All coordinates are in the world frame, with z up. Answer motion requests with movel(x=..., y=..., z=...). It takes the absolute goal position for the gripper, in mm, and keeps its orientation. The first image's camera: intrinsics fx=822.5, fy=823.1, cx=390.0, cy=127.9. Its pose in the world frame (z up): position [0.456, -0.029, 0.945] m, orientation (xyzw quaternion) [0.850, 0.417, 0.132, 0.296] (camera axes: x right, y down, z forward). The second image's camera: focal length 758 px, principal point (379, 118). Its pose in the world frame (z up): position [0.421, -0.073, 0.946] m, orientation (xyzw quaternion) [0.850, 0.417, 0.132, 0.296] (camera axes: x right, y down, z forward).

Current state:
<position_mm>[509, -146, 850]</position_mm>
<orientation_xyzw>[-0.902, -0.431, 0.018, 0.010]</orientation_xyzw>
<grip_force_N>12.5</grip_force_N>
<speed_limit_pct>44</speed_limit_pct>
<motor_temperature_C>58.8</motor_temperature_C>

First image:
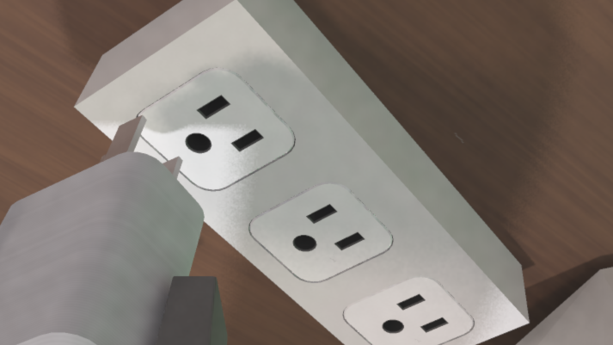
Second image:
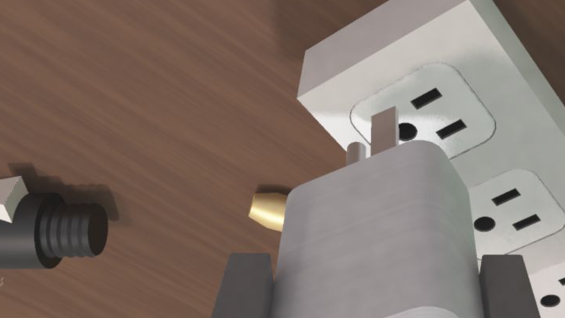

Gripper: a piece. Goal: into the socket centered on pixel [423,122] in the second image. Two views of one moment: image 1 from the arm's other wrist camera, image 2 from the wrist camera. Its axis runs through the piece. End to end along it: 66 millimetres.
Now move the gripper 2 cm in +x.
movel(x=529, y=-146, z=850)
